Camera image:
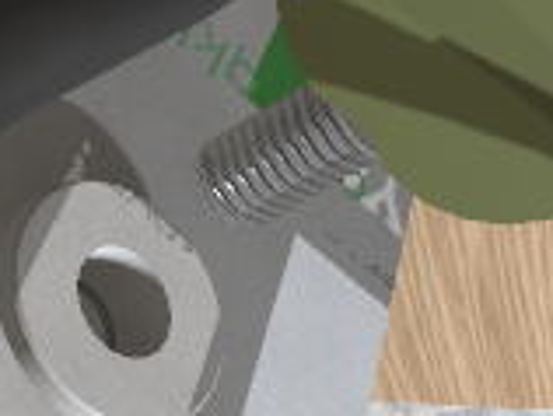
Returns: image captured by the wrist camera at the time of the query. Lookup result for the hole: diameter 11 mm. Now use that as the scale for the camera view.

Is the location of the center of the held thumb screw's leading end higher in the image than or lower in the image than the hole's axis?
higher
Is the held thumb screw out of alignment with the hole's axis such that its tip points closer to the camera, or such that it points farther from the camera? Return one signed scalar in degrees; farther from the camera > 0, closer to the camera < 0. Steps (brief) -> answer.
If it were straight, the held thumb screw would be seen about 47° from end-on
It's seen about 60° from end-on
Its rear end leans 60 - 47 = 13° farther from the camera, so its tip points closer to the camera
Answer: -13
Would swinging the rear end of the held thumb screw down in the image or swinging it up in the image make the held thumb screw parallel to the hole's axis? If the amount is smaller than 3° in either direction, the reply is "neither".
neither
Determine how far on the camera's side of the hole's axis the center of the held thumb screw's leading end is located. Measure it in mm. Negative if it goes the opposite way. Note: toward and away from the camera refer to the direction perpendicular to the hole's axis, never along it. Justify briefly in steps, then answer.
Tip at (227, 187), hole at (125, 302)
Gap along the axis ≈ 7.5 mm
Pushed straight in, it lands at (183, 210)
Its miss has a component of 93.8 px farther from the camera
Scale that way ≈ 7.17 px/mm
Offset = 93.8 / 7.17 = 13.1 mm
Answer: -13.1
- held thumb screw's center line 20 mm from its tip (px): (384, 96)
